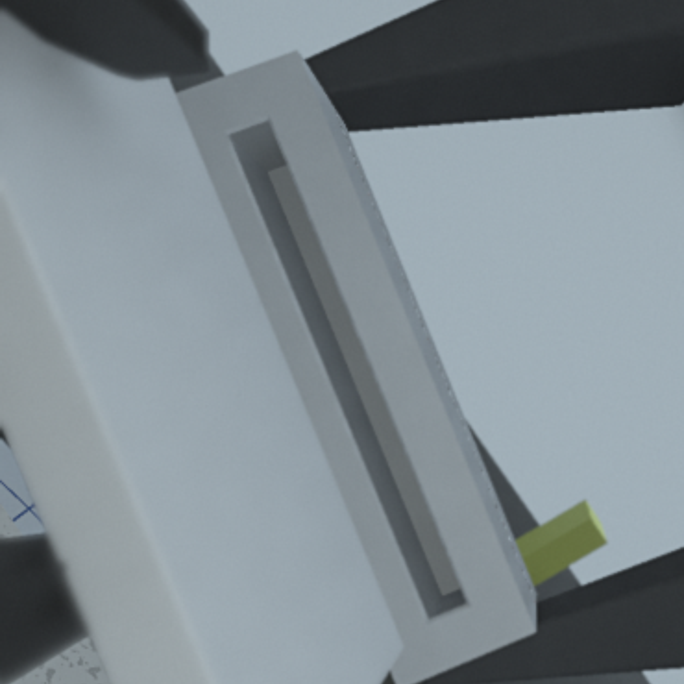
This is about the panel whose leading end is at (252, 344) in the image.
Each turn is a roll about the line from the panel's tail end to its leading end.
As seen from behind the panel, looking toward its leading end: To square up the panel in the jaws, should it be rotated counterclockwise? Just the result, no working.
No
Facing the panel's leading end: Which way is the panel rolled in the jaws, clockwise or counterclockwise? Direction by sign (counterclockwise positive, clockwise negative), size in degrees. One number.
-22
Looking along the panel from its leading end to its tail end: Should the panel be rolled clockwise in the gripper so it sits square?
No
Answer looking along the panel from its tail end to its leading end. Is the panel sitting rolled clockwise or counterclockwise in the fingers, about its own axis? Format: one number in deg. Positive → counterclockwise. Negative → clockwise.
22
